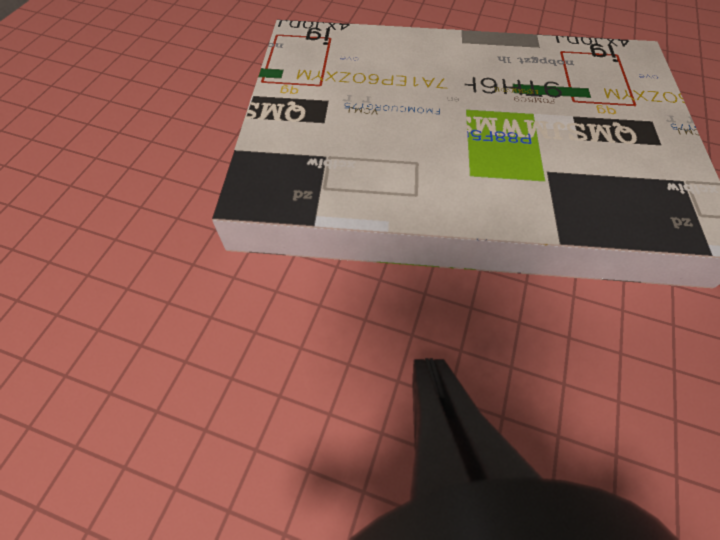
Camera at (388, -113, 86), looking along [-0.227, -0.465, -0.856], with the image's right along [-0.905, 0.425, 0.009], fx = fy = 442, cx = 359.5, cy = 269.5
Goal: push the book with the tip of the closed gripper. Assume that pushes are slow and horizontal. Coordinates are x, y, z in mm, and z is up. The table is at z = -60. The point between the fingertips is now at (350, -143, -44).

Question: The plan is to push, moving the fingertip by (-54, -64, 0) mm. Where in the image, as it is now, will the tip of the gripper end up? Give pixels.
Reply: (466, 173)

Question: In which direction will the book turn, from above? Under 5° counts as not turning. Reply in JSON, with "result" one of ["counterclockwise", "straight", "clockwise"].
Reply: {"result": "straight"}

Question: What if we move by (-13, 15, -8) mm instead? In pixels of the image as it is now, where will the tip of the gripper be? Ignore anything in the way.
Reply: (484, 404)
